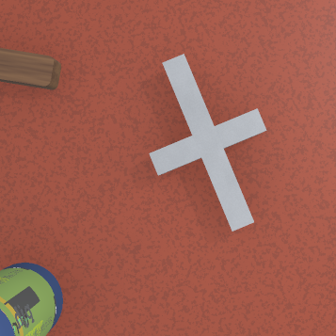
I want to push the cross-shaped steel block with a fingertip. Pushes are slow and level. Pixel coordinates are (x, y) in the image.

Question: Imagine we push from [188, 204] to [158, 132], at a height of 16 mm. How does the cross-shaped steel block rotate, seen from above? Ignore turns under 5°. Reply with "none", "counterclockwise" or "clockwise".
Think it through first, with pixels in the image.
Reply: In the image, it goes mostly up.
The center of mass is at [207, 142].
The push's line passes left of the center of mass.
Pushing up, left of the center of mass, turns it clockwise.
Answer: clockwise
